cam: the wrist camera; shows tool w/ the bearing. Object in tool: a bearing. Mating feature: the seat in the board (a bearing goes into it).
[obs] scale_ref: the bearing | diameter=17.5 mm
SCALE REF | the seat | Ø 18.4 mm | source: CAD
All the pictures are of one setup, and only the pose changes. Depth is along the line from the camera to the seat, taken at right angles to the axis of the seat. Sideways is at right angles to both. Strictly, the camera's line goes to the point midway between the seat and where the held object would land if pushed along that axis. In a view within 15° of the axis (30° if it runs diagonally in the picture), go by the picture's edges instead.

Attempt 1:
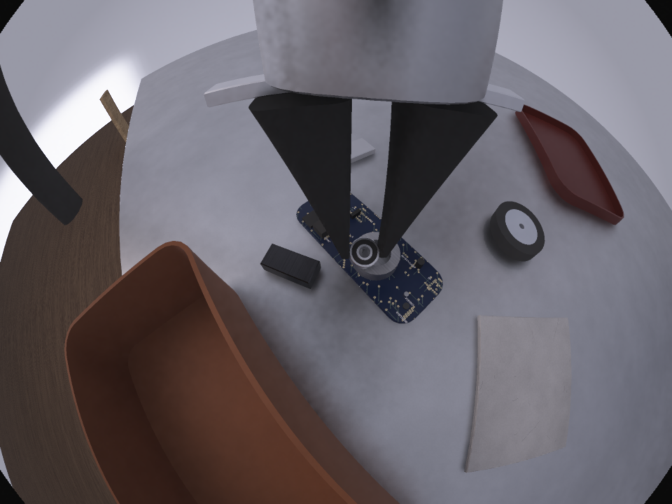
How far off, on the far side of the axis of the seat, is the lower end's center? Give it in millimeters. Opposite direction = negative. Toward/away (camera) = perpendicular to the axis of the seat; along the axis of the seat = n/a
-5.2
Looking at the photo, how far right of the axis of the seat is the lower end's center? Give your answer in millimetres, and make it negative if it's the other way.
-8.0
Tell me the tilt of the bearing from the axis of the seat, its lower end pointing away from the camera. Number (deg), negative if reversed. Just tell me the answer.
17
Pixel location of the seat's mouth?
(376, 252)

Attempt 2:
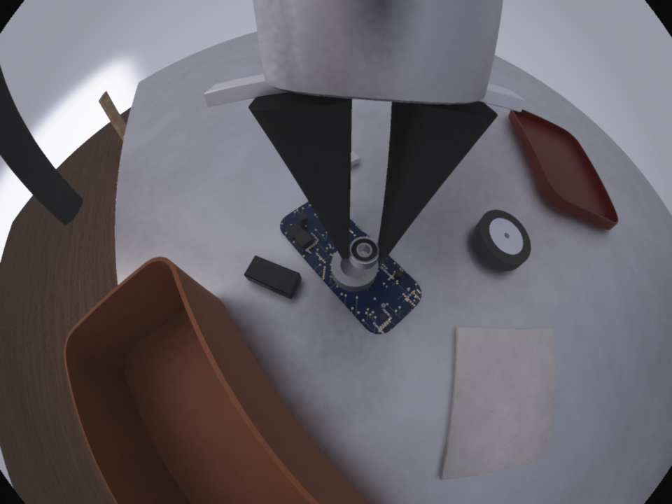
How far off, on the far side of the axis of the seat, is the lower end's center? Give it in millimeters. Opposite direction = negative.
0.8
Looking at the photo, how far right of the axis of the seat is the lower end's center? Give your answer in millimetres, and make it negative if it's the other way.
4.7
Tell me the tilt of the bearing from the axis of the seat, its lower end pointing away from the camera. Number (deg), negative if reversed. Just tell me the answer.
0
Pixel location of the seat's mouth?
(354, 264)

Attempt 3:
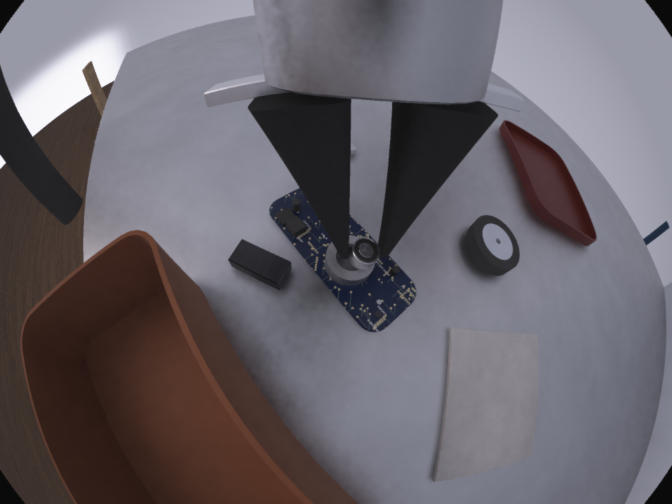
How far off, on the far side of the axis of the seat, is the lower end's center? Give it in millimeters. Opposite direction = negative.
2.5
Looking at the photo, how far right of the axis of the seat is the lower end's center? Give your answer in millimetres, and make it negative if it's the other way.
5.2
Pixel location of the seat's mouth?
(351, 256)

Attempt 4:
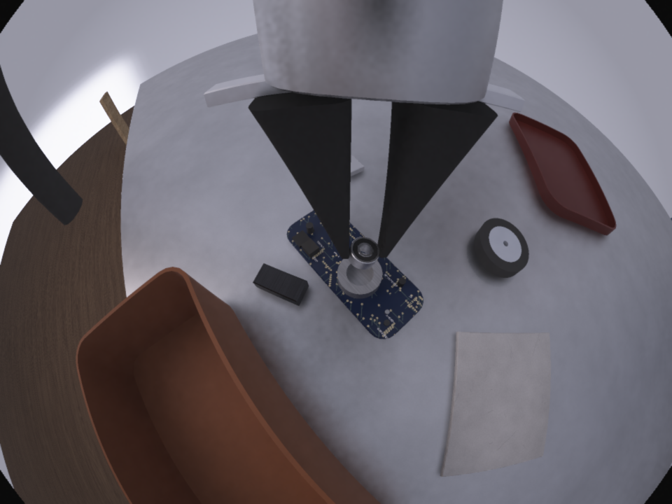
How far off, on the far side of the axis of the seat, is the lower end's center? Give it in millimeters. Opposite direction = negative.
1.9
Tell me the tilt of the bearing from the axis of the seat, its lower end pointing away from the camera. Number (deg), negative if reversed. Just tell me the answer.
-3
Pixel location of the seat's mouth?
(360, 272)

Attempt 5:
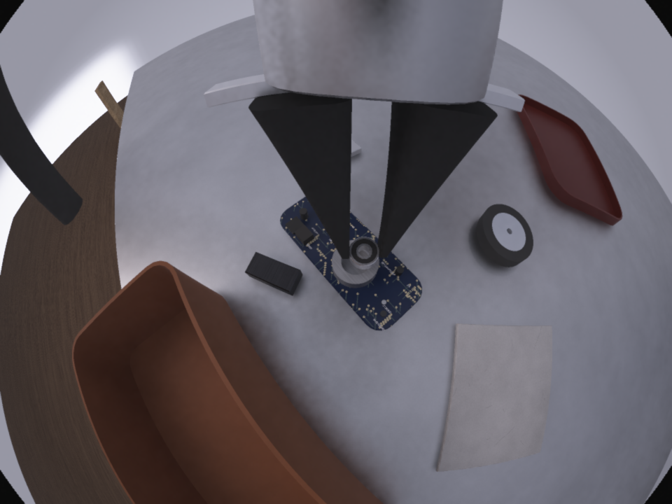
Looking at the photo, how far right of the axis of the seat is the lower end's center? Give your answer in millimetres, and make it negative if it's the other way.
4.5
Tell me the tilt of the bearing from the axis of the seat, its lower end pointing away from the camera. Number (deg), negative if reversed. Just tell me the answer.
6
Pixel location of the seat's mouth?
(355, 261)

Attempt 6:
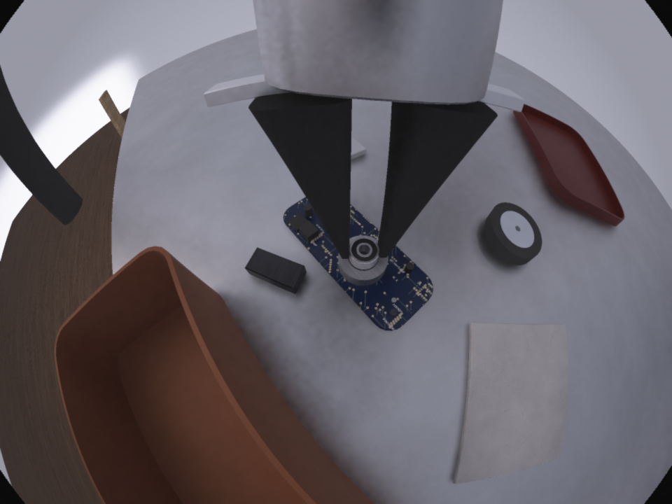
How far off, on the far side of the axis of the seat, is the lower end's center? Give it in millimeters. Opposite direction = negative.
0.0
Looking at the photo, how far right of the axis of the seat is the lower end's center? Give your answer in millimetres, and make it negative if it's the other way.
0.0
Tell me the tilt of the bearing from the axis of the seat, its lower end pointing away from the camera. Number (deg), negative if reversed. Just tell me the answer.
0
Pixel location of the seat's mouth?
(363, 256)

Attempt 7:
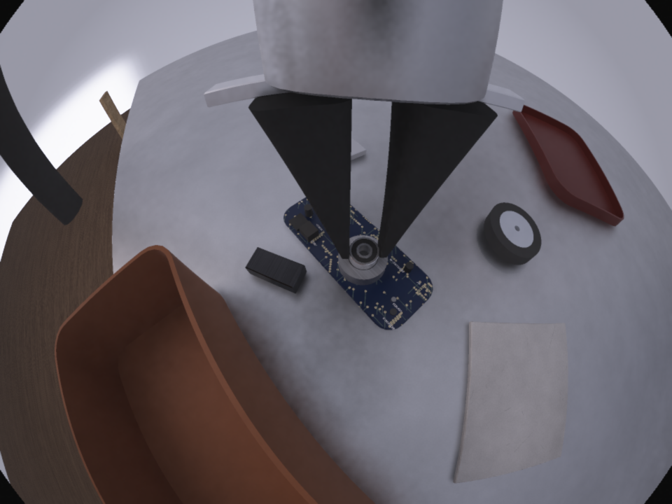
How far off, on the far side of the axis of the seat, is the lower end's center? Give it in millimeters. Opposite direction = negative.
-0.2
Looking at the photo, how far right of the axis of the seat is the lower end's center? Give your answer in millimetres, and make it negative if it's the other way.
0.0
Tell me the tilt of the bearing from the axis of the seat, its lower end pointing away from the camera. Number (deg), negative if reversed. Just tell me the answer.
6
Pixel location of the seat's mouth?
(363, 256)

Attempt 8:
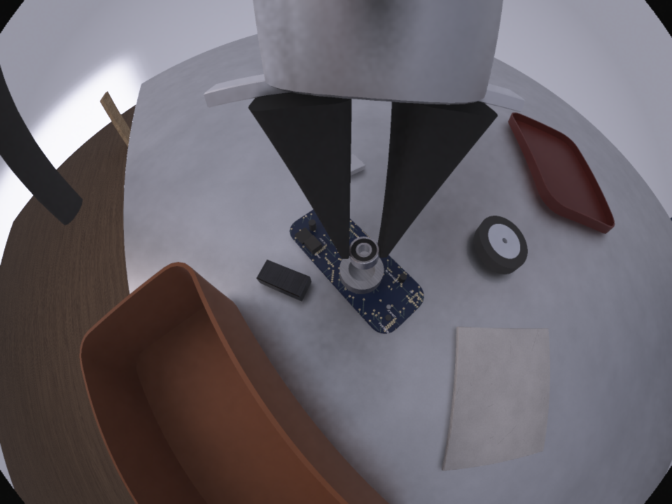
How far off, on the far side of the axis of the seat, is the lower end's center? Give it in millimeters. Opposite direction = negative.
-1.8
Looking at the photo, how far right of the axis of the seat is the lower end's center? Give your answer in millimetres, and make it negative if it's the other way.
0.3
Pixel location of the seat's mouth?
(361, 268)
